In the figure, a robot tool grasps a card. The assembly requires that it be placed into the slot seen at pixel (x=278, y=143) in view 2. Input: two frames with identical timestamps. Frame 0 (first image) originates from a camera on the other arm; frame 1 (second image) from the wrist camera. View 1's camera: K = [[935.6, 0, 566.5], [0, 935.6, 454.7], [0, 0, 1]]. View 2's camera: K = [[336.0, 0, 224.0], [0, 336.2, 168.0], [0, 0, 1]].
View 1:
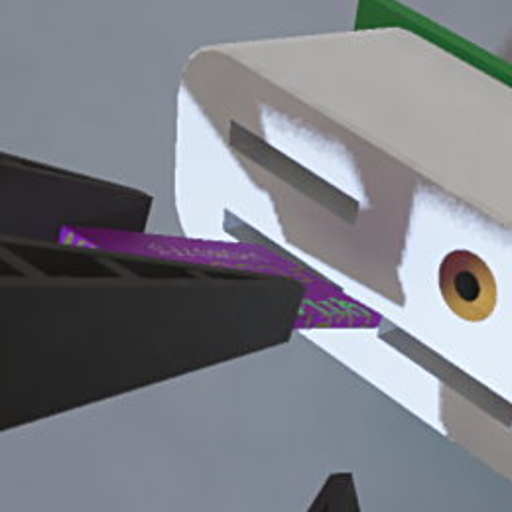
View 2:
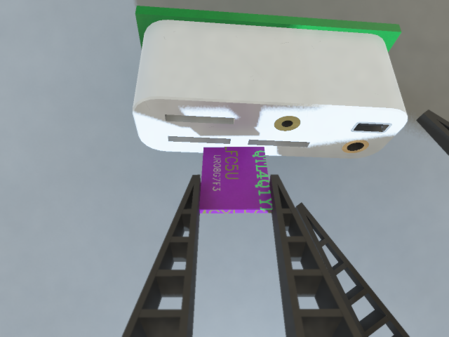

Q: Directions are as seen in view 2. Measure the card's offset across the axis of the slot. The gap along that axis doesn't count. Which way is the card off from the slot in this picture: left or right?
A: left
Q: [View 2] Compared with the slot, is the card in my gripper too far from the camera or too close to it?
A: It's too close to the camera.
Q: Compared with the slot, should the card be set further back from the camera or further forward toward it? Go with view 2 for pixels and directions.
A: Further back
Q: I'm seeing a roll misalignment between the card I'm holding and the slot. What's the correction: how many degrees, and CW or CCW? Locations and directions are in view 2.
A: 5° CW
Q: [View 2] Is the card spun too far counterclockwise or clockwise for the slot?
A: Counterclockwise
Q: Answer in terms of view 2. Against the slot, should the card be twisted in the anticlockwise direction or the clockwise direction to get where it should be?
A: clockwise
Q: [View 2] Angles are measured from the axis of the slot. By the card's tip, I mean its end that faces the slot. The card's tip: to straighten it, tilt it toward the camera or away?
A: Toward, by 19°.
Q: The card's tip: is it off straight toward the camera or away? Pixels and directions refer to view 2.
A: Away, by 19°.
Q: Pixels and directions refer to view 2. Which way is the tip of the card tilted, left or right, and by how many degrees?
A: Left, 2 degrees
